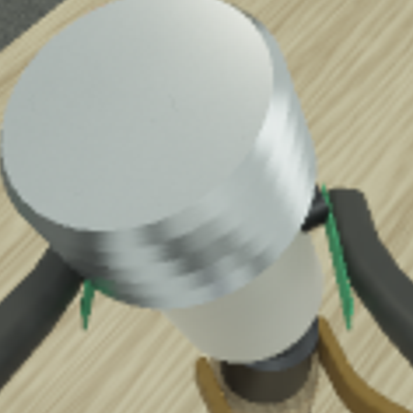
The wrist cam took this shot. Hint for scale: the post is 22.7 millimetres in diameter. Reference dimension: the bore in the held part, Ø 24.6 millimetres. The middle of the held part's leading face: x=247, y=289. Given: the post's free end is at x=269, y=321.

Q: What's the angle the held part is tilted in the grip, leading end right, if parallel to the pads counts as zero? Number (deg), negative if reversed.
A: 16
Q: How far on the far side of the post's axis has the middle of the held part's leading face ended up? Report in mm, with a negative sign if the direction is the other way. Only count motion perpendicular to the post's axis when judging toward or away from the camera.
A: -1
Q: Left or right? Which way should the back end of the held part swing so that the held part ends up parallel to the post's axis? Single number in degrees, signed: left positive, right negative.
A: -15
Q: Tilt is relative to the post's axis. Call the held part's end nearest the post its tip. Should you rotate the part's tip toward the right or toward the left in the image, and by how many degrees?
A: Toward the left, 15°
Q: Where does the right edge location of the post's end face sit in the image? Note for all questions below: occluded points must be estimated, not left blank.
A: x=311, y=324
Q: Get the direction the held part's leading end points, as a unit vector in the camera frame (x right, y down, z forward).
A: [0.27, 0.50, 0.82]
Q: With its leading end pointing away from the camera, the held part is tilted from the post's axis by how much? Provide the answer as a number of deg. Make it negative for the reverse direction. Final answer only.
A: 8
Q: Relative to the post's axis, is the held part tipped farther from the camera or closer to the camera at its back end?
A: closer
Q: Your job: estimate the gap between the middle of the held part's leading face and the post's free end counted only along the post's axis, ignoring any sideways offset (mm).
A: 15 mm
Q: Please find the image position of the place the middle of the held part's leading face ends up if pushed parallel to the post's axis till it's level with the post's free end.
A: x=245, y=323
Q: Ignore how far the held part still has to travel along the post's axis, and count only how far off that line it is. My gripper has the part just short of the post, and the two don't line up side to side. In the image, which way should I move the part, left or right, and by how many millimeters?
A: Right, 5 mm
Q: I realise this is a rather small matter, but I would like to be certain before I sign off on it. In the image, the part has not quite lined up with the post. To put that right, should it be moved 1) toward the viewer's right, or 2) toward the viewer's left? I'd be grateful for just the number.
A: 1
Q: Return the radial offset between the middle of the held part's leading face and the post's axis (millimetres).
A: 6 mm
